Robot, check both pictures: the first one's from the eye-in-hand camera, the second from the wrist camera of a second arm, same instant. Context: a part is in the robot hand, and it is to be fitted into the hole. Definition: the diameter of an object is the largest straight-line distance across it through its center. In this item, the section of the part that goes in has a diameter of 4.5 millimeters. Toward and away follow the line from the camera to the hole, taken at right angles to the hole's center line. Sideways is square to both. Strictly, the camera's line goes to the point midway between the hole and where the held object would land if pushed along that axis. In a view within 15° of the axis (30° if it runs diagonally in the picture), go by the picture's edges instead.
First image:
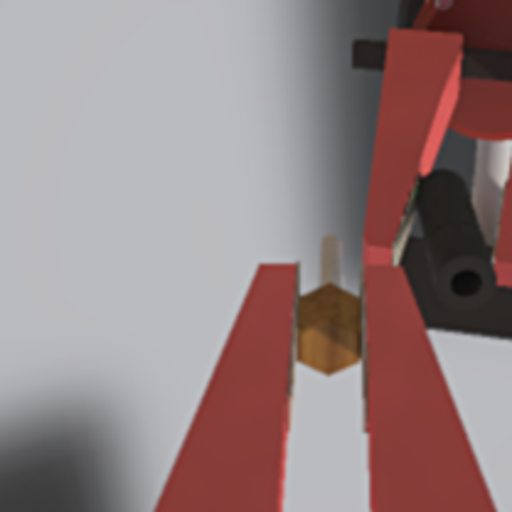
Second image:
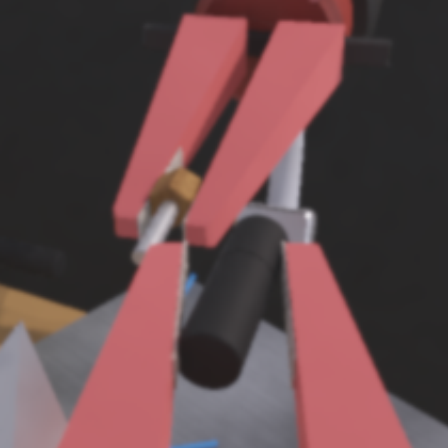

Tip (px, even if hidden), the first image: [330, 244]
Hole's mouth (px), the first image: [466, 283]
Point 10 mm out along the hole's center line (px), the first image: [474, 311]
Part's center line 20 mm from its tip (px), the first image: [329, 304]
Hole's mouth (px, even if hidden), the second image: [259, 240]
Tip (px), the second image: [141, 258]
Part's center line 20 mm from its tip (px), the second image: [167, 212]
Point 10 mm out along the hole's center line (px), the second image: [270, 216]
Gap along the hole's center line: 0.2 mm
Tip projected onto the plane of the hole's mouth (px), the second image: [141, 259]
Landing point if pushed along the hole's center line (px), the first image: [330, 243]
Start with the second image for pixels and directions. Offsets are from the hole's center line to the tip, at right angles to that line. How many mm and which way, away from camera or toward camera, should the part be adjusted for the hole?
18.9 mm toward the camera.
